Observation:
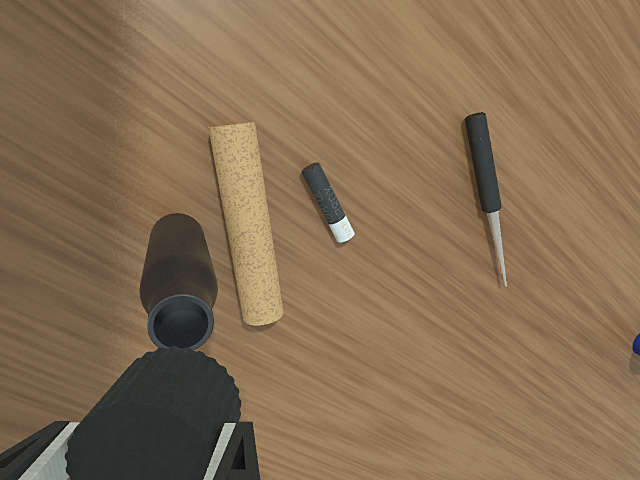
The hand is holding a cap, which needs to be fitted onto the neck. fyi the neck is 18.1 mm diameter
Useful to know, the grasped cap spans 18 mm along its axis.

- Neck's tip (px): (181, 324)
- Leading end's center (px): (180, 402)
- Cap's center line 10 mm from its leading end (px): (161, 436)
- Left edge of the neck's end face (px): (146, 328)
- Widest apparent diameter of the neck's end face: 68 px
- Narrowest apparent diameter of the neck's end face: 58 px
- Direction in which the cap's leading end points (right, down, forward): [0.03, -0.24, 0.97]
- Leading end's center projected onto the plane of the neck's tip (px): (178, 323)
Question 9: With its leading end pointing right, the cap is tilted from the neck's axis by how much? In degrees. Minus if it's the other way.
20
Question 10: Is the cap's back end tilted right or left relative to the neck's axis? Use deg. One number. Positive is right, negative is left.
-20
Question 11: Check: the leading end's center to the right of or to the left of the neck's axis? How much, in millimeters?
1 mm left
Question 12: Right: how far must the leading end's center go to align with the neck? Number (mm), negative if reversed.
1
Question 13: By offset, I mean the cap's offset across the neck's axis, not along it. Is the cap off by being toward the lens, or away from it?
Toward the lens, 1 mm.
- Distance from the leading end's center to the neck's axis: 1 mm
